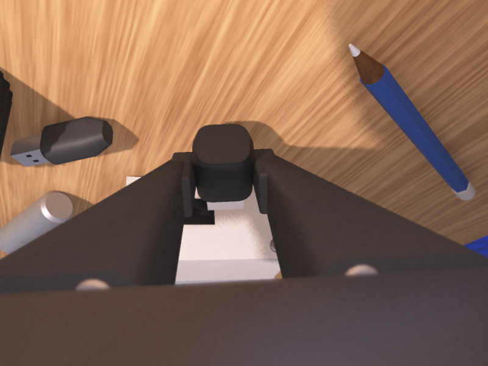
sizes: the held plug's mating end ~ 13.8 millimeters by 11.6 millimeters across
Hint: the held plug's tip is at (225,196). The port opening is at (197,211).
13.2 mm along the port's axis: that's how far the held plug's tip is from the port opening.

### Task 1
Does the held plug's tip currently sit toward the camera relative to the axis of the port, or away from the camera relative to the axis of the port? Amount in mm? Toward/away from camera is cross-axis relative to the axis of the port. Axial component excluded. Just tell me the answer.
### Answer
Away, 3.5 mm

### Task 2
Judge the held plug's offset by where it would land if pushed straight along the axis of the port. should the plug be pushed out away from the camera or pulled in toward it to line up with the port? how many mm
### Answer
pulled in toward the camera, 3.5 mm

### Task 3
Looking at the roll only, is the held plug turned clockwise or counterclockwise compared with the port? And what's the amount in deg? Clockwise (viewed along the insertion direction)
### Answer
Clockwise, 1.2 deg

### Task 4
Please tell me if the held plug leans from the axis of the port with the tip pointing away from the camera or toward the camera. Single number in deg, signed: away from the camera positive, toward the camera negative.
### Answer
2.9

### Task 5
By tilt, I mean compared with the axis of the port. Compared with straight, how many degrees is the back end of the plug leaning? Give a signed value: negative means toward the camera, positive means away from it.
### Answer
-2.9°
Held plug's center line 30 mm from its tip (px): (223,156)
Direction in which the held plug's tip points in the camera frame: [-0.02, 0.47, 0.88]
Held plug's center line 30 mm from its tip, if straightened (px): (239,156)
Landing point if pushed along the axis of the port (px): (220,210)
